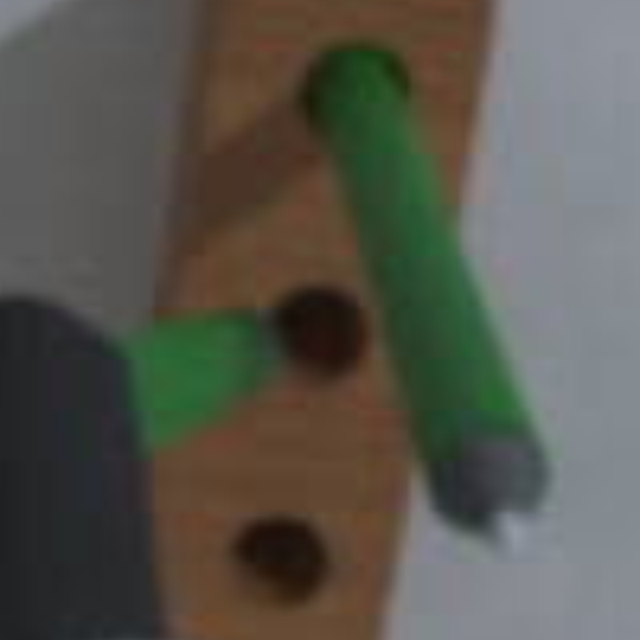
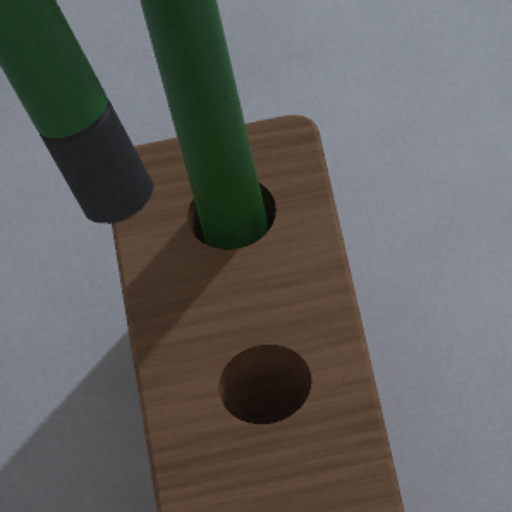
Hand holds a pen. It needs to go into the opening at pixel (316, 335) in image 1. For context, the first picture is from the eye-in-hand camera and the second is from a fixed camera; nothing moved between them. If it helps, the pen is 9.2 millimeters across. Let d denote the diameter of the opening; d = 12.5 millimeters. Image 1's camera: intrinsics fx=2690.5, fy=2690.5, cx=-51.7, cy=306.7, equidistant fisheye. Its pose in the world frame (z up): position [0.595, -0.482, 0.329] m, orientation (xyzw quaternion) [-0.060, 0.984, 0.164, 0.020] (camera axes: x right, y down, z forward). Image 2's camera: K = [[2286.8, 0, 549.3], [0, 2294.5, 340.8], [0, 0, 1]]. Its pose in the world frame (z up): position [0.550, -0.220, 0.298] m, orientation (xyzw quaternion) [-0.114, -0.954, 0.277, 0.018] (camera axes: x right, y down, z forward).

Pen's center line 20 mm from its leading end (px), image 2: (53, 78)
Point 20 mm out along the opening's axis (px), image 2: (243, 301)
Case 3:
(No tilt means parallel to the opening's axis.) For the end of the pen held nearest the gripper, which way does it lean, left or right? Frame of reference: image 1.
left
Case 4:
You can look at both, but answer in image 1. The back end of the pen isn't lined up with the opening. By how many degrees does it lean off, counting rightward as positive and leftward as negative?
-5.7°
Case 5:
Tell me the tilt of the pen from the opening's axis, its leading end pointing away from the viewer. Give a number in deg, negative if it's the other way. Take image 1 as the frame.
18.3
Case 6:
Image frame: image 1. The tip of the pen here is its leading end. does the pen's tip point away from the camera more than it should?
yes
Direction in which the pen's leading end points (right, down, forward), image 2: [0.27, 0.68, 0.68]
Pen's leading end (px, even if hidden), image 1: (238, 350)
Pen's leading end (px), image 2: (121, 203)
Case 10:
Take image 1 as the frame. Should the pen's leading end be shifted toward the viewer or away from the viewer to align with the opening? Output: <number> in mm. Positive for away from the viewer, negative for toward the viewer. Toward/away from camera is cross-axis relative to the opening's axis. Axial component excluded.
12.0
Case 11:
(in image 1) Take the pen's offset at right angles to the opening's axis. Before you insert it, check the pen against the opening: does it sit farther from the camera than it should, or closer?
Closer
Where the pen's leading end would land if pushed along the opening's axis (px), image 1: (225, 250)
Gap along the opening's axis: 33.5 mm
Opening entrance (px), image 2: (265, 383)
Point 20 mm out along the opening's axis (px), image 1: (329, 397)
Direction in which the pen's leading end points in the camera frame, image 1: [0.21, -0.03, 0.98]
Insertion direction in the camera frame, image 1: [0.06, -0.32, 0.95]
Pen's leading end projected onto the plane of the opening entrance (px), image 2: (168, 348)
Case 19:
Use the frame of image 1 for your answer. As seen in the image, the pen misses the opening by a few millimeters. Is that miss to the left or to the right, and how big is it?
To the left, 8.6 mm
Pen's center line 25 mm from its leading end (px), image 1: (209, 362)
